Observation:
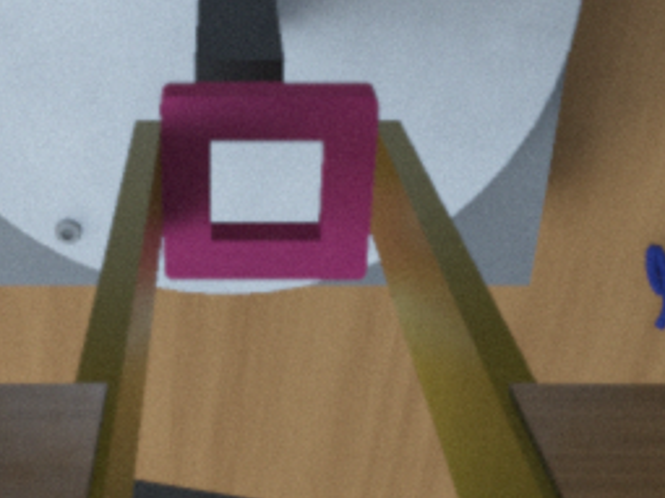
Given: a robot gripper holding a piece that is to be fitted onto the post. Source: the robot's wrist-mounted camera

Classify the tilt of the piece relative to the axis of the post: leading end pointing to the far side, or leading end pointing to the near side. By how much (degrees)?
0°
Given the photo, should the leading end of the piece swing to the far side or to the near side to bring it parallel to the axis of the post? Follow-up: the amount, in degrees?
0°
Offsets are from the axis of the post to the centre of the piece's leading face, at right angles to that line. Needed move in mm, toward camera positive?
5 mm
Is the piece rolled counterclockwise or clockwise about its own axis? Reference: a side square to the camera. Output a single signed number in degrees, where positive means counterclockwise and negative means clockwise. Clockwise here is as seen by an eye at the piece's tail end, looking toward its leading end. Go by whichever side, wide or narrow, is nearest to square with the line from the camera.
-6
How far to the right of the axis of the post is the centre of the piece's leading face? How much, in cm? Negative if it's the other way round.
0.3
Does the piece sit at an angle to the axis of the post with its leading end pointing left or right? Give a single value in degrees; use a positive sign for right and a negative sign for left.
0
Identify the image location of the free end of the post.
(239, 100)
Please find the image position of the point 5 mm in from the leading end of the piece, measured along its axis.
(267, 190)
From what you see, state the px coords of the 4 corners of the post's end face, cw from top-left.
(194, 59), (284, 59), (282, 140), (195, 140)
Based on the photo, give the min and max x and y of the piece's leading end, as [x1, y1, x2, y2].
[161, 81, 375, 260]
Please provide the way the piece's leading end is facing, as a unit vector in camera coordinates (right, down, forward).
[0.00, -0.45, 0.89]
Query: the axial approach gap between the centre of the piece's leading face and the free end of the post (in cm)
1.8
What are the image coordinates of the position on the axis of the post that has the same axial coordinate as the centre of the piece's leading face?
(241, 150)
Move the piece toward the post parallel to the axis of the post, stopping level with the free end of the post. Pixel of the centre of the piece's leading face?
(261, 123)
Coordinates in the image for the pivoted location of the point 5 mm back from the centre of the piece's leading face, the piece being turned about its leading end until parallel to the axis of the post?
(267, 190)
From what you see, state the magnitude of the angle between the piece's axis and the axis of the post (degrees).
0
